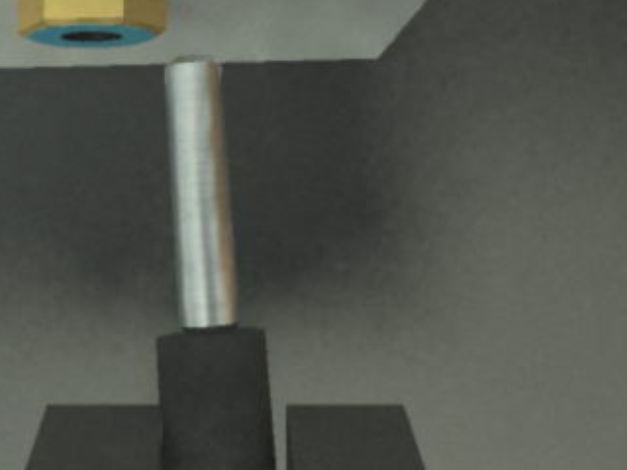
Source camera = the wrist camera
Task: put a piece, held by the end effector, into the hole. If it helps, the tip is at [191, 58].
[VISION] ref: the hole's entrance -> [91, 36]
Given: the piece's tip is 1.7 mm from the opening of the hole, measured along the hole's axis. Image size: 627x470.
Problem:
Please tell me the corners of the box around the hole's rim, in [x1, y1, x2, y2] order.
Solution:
[60, 30, 123, 42]

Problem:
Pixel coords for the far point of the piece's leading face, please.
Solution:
[191, 61]

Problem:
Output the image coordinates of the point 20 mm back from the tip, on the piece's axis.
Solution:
[212, 367]

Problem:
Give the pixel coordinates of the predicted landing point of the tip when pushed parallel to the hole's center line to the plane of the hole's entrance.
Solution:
[191, 34]

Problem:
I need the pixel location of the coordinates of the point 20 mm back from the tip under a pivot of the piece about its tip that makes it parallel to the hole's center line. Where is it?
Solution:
[196, 368]
